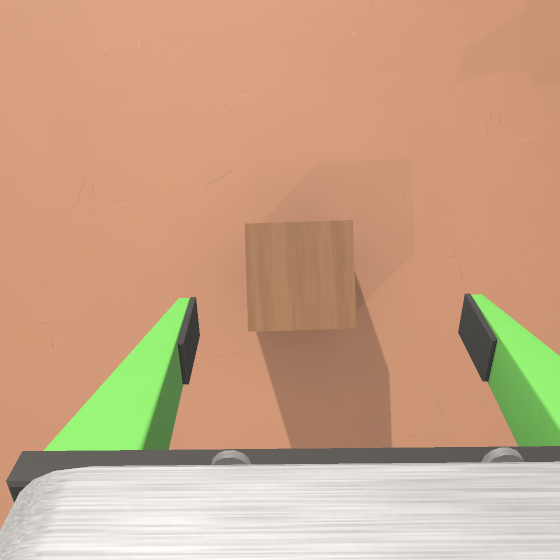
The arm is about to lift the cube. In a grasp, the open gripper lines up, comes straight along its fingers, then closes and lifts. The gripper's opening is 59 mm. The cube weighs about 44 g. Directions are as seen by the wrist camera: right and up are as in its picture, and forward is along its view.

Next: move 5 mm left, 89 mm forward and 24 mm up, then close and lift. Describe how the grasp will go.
It's held firmly, and lifts cleanly.

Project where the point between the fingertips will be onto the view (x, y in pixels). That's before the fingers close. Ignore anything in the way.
[296, 237]

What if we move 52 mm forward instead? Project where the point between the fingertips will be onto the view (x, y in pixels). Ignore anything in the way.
[314, 304]

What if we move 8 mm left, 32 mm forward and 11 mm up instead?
[292, 267]

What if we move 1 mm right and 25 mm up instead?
[333, 204]

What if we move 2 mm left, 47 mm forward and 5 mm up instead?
[309, 288]

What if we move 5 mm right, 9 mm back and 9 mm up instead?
[358, 273]

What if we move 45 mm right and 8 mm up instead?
[531, 279]

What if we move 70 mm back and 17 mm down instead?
[394, 538]

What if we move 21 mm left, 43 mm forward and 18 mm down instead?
[246, 366]
